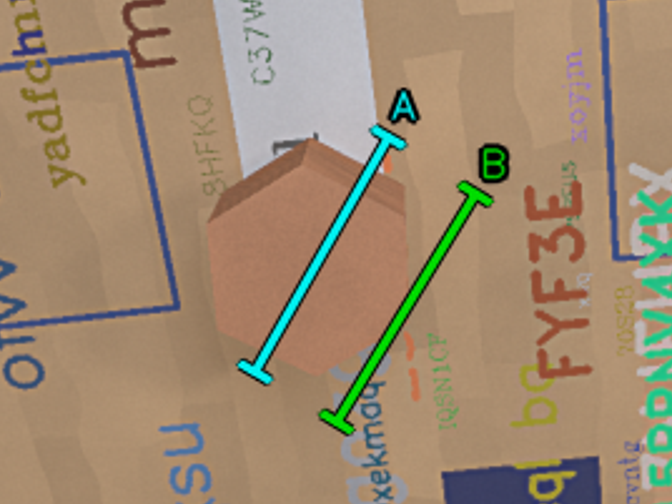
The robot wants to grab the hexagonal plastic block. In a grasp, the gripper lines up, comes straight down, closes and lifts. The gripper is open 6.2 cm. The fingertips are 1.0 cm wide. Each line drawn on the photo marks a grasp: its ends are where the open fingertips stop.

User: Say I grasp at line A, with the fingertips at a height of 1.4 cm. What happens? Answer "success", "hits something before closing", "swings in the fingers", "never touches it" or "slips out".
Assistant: success
